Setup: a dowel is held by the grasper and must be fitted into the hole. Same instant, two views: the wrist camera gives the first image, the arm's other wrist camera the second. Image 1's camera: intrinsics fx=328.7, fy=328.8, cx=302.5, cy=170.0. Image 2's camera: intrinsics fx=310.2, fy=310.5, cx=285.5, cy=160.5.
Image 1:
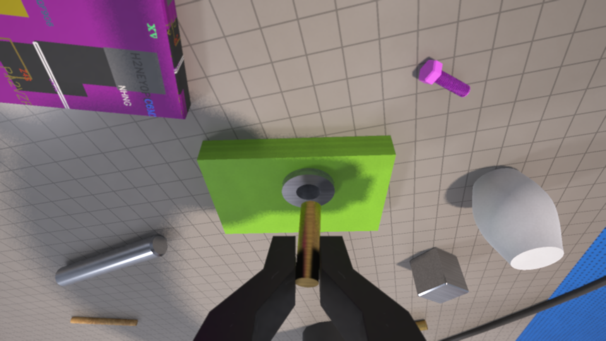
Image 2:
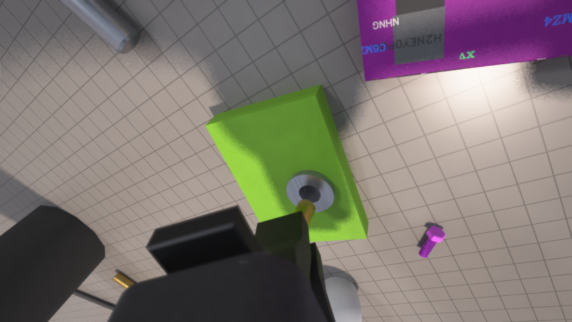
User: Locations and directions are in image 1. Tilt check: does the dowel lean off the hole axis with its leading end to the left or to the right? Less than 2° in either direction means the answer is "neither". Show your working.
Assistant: Leading end at (310, 206)
30 mm back along its center line: (307, 272)
If it were straight, that would be at (312, 270)
The difference has a component of 5.1 px to the left
At about 2.63 px/mm, that's 5.1 / 2.63 = 1.9 mm
Its rear end leans asin(1.9 / 30) = 4° that way, so its leading end points to the right
So: Right

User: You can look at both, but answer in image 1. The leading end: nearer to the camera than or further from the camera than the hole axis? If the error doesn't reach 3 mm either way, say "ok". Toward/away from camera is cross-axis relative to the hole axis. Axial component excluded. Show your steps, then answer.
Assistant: Image 1: leading end at (310, 206), hole at (308, 192)
Image 2: leading end at (306, 207), hole at (309, 194)
Let g be the gap along the axis, d the offset away from image 1's camera, and s the offset to the right in image 1
s ≈ 1.0 mm
In image 1 it looks 6.4 mm out along the axis: 0.78 g + 0.63 d = 6.4
In image 2 it looks 0.5 mm across the axis (right is positive): -0.84 d + 0.55 s = 0.5
Solving: g = 8.2 mm, d = 0.1 mm
So: ok
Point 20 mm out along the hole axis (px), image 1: (308, 229)
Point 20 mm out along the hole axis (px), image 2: (299, 223)
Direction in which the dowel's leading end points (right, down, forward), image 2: [0.34, -0.52, 0.79]
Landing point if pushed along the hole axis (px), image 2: (310, 195)
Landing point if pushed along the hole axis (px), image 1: (310, 192)

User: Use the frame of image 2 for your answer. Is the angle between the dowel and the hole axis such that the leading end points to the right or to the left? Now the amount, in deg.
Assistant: Right, 4°
